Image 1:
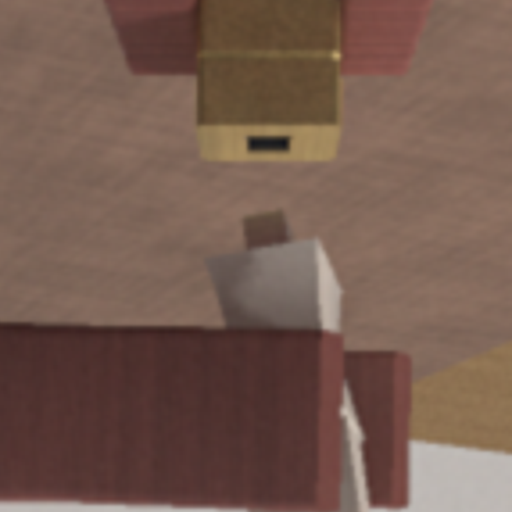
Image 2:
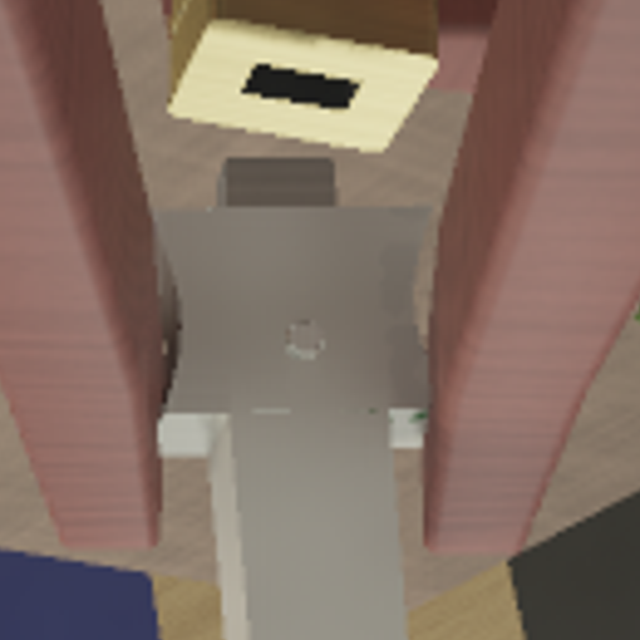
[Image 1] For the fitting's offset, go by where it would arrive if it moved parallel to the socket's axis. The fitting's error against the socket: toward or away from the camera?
Away
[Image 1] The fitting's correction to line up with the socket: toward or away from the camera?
Toward
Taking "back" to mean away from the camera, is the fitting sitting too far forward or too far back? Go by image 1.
too far back
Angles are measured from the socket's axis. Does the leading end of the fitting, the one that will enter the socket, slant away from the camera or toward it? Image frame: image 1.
away
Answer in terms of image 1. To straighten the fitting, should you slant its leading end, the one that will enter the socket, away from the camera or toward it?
toward
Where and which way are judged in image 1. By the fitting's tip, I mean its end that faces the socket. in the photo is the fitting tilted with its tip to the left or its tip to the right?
left
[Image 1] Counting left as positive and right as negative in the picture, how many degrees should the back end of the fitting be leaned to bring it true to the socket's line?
8°
